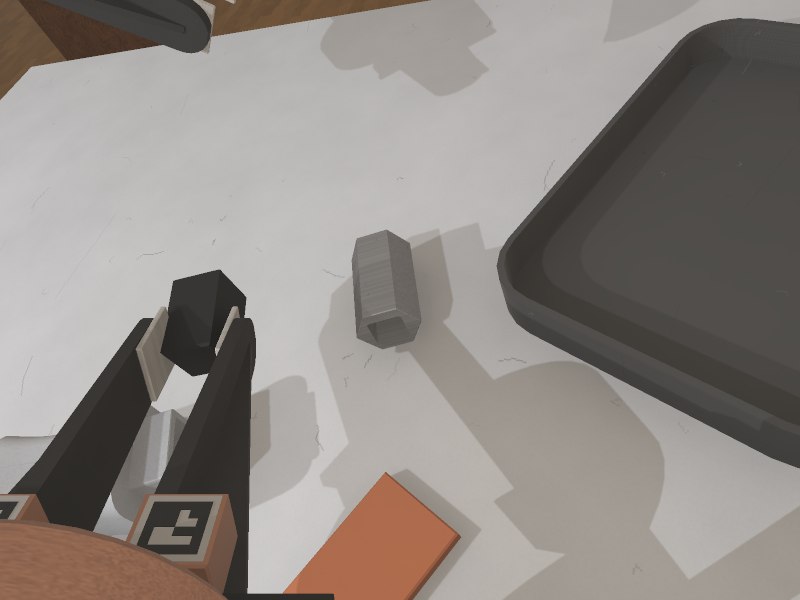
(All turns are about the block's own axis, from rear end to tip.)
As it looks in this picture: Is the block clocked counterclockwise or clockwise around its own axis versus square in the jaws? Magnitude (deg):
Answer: 17 deg counterclockwise

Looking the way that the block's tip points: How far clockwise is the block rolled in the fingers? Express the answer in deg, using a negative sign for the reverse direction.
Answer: -17

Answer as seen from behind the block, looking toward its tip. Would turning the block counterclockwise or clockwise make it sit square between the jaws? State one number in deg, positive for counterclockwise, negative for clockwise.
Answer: -17
